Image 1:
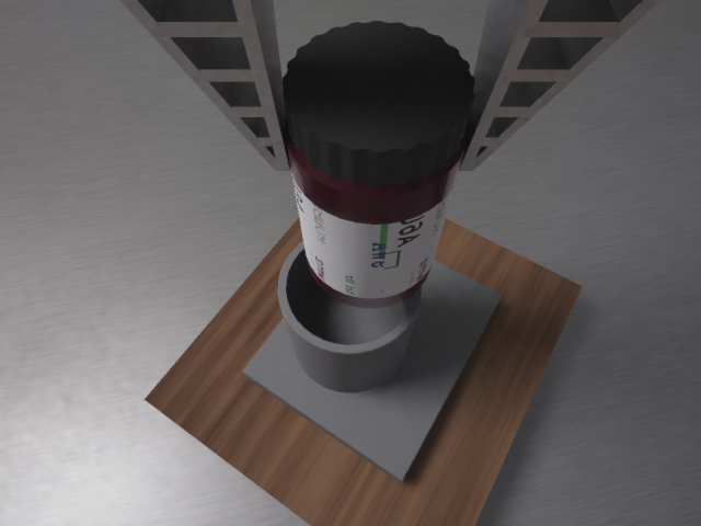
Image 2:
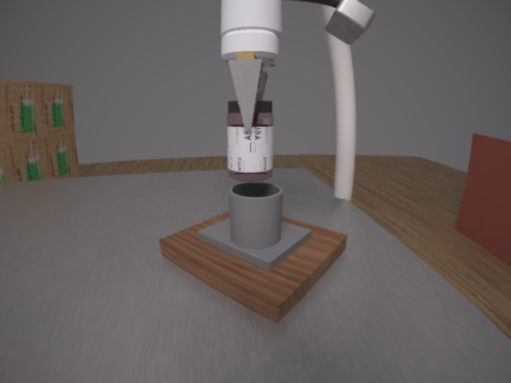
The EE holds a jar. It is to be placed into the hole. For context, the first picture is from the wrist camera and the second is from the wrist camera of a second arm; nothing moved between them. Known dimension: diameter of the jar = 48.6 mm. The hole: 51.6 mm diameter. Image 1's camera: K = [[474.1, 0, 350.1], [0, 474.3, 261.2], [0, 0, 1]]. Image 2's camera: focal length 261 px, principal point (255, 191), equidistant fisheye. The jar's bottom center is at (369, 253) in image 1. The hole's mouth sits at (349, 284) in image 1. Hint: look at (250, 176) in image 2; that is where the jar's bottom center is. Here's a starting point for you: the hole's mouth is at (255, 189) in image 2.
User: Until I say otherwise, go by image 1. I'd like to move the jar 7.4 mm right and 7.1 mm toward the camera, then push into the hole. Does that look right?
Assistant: No. That move goes the wrong way. Move the jar 7.4 mm left and 7.1 mm toward the camera. Then slide it straight in.
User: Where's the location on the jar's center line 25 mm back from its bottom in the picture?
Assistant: (371, 215)
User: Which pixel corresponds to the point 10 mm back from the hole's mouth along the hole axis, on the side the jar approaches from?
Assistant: (349, 272)
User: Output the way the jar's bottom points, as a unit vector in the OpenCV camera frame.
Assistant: [0.01, 0.50, 0.87]
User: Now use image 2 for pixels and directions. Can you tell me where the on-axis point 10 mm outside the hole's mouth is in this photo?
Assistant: (255, 180)
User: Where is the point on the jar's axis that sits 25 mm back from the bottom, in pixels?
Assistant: (250, 153)
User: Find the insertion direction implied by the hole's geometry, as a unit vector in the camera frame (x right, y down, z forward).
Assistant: [0.00, 0.95, 0.31]
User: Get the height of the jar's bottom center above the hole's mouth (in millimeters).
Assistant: 12.8
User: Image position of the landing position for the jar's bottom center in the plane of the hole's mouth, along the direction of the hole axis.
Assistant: (250, 187)
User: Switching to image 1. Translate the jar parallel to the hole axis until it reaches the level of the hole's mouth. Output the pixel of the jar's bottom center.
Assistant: (368, 269)
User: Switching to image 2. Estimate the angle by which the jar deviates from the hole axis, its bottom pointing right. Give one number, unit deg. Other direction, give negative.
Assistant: 0
